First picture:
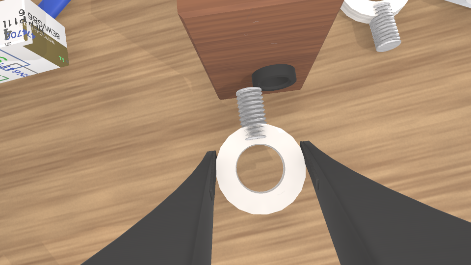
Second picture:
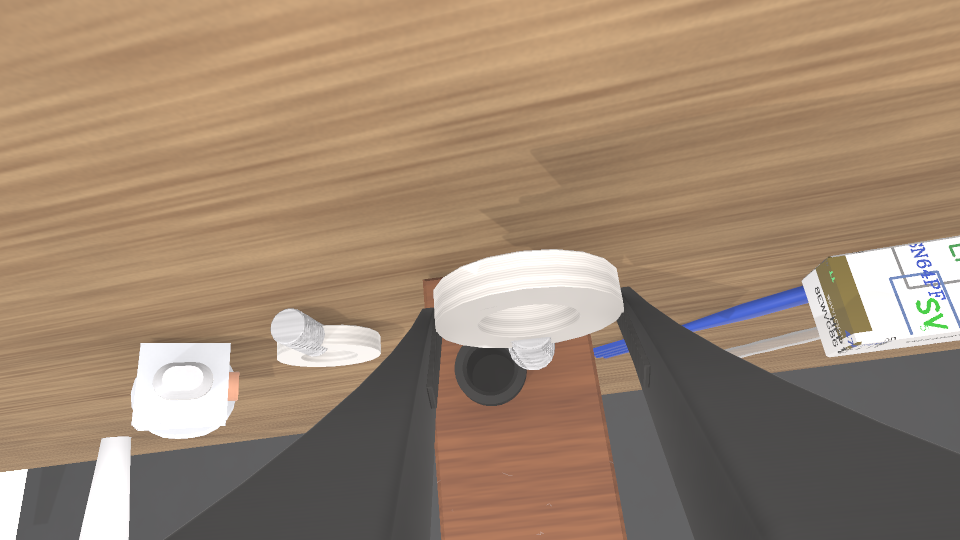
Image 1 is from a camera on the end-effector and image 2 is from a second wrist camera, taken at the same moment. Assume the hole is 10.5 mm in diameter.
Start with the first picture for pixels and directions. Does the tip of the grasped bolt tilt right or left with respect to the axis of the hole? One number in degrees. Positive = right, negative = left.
-1.3

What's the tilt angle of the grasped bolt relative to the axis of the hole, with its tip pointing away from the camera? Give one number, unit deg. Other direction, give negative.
-3.4

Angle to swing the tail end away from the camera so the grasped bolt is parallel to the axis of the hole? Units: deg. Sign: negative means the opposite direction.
-3.4

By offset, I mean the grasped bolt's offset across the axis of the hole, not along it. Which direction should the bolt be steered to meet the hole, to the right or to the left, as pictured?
It should be steered to the right.

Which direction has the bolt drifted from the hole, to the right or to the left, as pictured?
It has drifted to the left.

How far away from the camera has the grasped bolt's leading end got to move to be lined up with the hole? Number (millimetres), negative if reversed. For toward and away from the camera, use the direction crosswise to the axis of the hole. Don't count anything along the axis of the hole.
-2.3

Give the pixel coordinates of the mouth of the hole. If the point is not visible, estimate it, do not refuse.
(274, 83)

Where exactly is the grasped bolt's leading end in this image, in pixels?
(248, 90)

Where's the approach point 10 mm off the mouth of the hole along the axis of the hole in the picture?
(278, 110)

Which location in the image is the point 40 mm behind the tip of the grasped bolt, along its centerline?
(264, 200)

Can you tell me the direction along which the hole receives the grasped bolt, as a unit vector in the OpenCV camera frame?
[-0.11, -0.98, 0.18]

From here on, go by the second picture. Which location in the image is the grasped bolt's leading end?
(532, 348)

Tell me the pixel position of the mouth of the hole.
(490, 367)

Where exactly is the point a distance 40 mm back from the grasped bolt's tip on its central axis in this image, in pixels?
(523, 280)

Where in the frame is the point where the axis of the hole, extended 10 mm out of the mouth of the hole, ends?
(486, 358)

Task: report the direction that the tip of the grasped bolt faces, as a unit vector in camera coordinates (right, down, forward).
[0.12, 0.39, 0.91]

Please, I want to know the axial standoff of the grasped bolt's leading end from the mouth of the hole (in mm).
0.4 mm

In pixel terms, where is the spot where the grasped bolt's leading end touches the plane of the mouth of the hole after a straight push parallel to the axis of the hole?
(532, 348)

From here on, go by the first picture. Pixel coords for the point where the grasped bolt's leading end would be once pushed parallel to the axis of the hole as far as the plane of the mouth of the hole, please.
(248, 89)

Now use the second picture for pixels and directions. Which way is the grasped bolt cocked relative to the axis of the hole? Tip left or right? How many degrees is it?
Right, 1.9 degrees

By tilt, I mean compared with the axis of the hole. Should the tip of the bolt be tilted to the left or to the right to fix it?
The tip should be tilted to the left.
